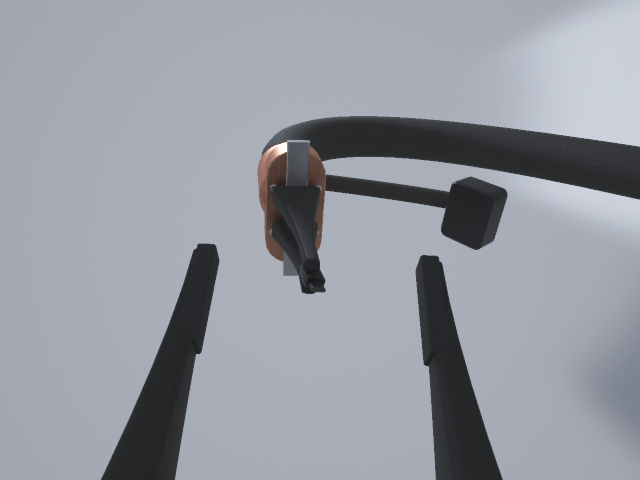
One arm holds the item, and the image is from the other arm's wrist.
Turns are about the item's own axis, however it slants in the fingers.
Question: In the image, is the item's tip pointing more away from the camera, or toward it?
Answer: toward
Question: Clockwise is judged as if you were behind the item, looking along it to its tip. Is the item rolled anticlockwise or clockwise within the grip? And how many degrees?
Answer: anticlockwise, 13.1 degrees
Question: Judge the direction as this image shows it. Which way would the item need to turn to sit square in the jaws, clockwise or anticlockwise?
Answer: anticlockwise
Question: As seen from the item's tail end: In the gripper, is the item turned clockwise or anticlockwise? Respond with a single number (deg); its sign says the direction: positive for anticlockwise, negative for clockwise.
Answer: 13.1
